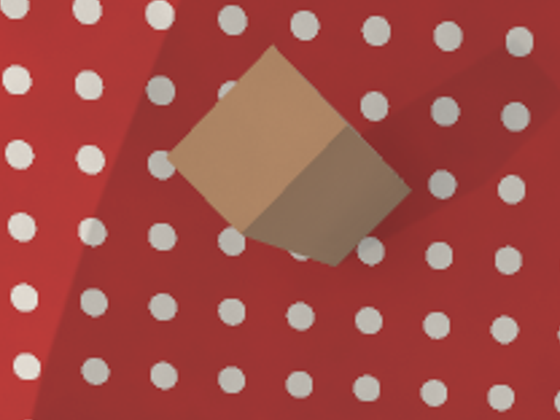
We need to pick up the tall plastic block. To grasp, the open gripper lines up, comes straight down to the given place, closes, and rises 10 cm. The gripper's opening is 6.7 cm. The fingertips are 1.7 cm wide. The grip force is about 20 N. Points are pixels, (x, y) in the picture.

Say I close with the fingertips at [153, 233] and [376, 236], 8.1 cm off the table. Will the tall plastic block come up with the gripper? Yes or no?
No
